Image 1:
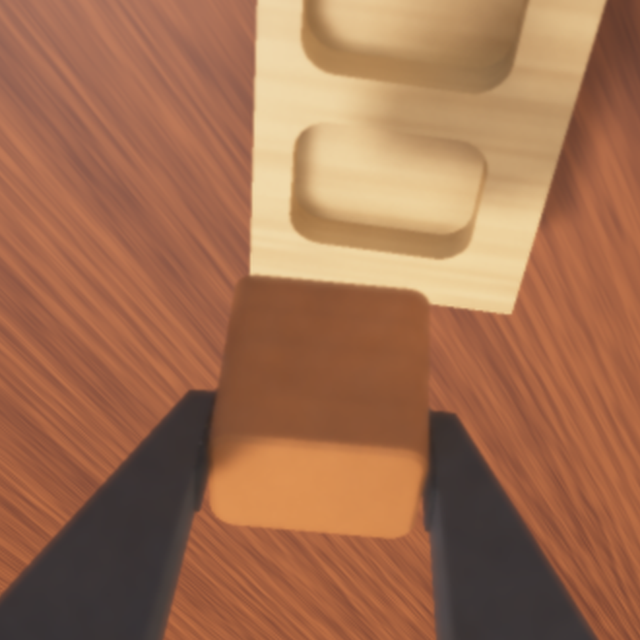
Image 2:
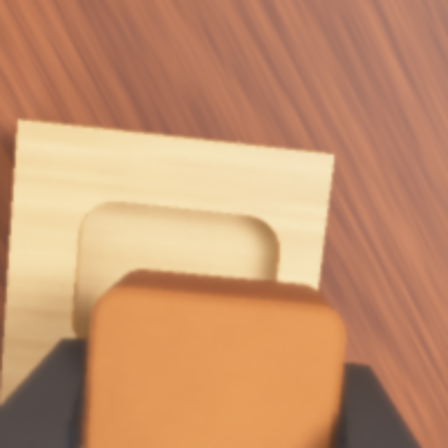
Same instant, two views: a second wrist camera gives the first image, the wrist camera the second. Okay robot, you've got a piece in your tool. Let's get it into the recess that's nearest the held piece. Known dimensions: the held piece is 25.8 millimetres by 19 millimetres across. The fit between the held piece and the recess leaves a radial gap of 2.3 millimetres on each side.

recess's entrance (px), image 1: [385, 194]
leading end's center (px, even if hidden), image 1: [329, 328]
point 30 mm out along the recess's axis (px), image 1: [370, 325]
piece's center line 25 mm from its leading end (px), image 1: [316, 478]
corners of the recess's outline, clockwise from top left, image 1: [295, 117], [494, 144], [465, 263], [287, 239]
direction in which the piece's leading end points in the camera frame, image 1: [0.06, -0.80, 0.60]
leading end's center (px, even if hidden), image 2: [216, 352]
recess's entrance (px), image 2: [175, 286]
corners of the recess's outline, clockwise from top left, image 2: [81, 197], [284, 218], [266, 372], [68, 353]
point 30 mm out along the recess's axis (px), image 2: [174, 318]
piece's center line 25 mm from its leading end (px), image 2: [213, 386]
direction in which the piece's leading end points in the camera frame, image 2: [0.00, -0.18, 0.98]
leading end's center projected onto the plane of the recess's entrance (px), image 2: [210, 309]
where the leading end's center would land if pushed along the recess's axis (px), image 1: [353, 174]
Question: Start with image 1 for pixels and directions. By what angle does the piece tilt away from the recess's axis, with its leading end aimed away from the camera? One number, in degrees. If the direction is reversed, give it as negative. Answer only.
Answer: -2.4
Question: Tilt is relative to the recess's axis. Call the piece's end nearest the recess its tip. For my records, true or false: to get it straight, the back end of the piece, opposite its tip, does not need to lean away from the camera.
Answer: True
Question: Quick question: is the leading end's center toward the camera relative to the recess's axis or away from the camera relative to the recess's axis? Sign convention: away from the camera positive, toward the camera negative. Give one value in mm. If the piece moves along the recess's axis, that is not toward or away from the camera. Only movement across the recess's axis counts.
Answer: -3.0
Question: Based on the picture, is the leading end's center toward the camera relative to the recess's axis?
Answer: yes
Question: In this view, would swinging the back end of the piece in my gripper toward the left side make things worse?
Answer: No
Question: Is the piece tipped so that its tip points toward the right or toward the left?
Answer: Its tip points toward the left.
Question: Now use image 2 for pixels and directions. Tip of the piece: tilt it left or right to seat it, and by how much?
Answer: Left by 2.3°
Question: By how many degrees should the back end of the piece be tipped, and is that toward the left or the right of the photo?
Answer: 2.3°, toward the right.
